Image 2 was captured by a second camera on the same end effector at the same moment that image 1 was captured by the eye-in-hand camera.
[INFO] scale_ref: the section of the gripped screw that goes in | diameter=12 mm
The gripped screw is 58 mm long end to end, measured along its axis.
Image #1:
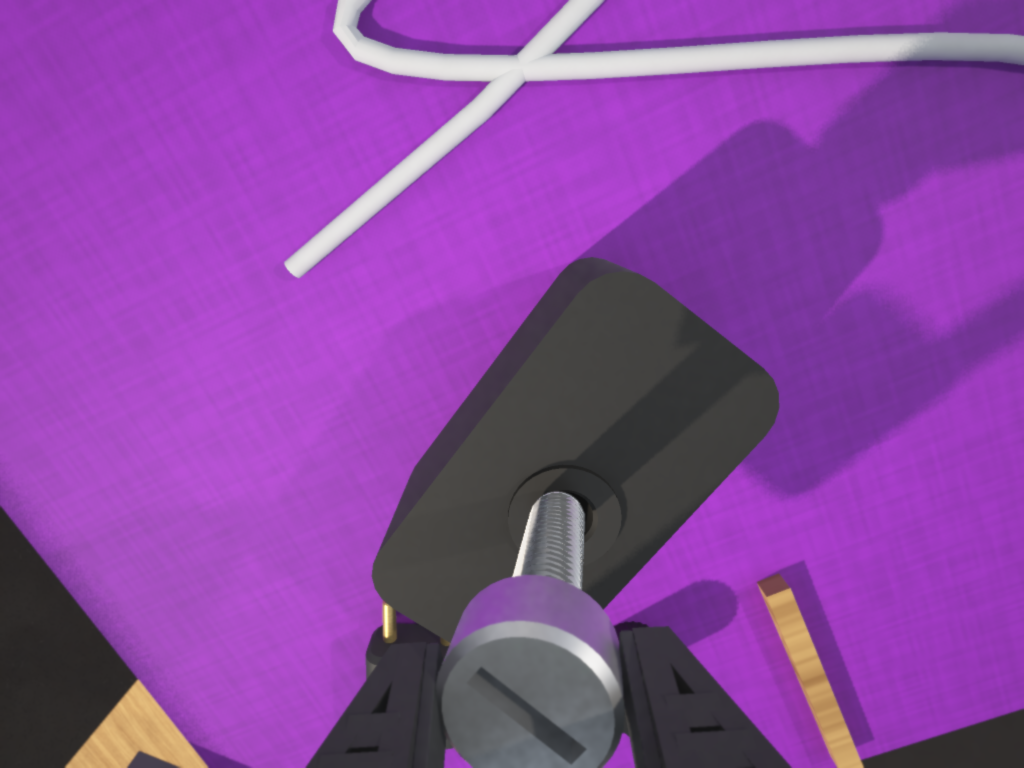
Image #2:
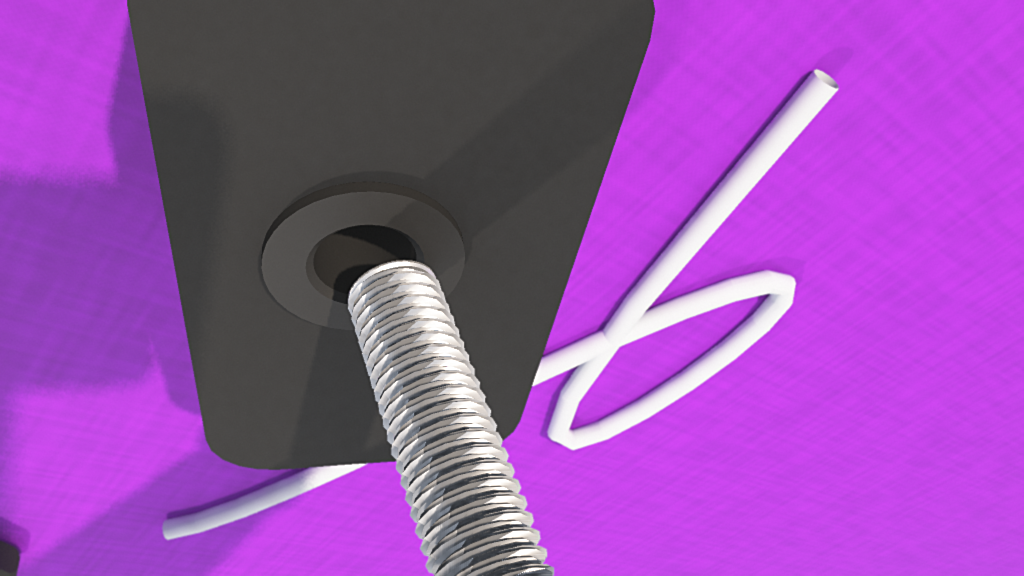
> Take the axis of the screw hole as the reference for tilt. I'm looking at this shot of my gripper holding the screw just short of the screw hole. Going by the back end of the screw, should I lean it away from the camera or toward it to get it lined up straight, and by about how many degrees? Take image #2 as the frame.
Toward the camera, 1.7°
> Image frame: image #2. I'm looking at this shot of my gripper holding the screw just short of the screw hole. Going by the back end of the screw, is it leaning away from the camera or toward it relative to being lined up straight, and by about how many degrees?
Away from the camera, 1.7°
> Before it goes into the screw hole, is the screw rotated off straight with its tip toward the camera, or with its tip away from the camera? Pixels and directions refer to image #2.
It's rotated with its tip toward the camera.
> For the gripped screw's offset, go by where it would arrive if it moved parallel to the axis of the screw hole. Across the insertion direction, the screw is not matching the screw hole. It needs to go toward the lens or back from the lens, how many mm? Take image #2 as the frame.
Toward the lens, 1.5 mm.
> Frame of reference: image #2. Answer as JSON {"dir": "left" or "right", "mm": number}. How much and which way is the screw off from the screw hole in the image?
{"dir": "right", "mm": 3.0}
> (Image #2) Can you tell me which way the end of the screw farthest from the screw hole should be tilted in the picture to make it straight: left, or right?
Left
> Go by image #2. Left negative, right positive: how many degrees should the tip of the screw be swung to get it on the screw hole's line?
9.9°
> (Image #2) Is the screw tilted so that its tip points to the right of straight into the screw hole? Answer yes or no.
no
